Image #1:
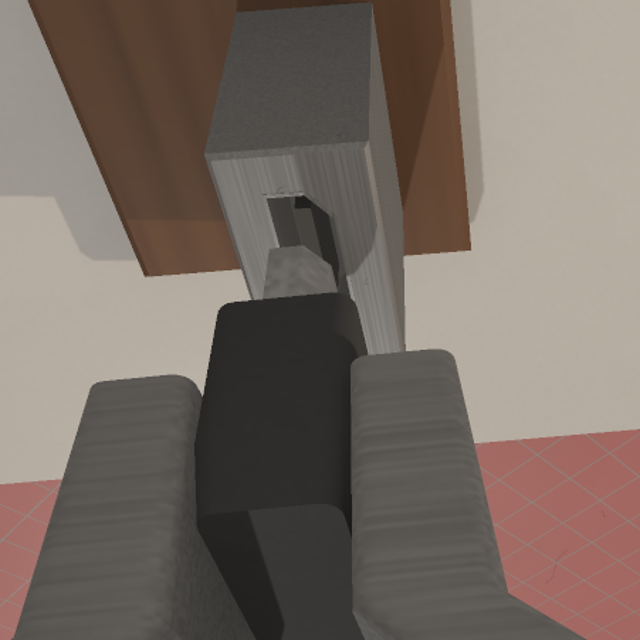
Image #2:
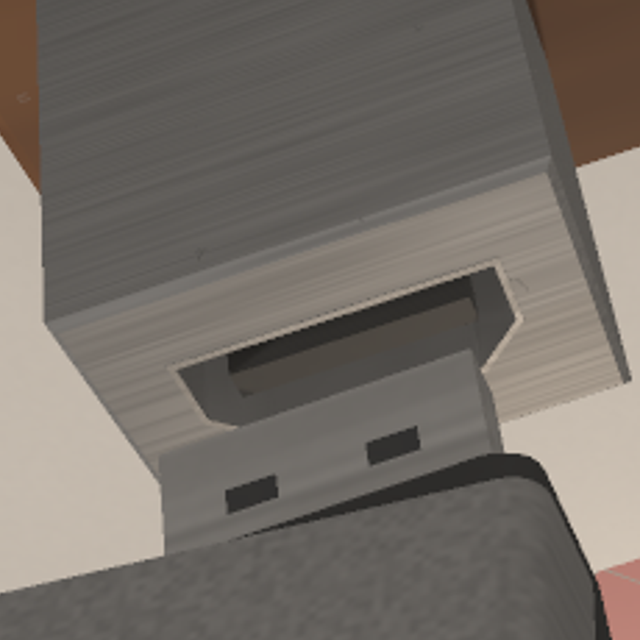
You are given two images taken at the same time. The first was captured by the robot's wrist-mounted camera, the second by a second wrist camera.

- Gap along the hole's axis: 4.1 mm
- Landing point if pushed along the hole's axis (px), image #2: (325, 370)
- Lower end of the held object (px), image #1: (317, 315)
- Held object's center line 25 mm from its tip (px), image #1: (300, 545)
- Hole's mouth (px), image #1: (316, 271)
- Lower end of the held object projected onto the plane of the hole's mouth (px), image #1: (319, 285)
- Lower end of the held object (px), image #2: (335, 435)
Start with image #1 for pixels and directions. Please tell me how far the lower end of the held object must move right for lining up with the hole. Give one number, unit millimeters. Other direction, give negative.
-0.4
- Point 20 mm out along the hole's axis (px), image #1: (303, 436)
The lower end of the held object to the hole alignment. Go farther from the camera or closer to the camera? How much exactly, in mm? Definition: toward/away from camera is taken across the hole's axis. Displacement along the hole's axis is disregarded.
Closer, 1.4 mm
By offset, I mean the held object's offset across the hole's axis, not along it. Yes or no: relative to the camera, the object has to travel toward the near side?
Yes
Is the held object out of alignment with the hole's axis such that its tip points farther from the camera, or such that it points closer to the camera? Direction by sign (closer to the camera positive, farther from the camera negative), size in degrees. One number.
0
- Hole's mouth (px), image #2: (356, 360)
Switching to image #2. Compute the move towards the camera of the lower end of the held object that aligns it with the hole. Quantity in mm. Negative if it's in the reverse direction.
0.4
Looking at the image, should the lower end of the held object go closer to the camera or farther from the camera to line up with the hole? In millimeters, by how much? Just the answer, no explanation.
Closer, 0.4 mm
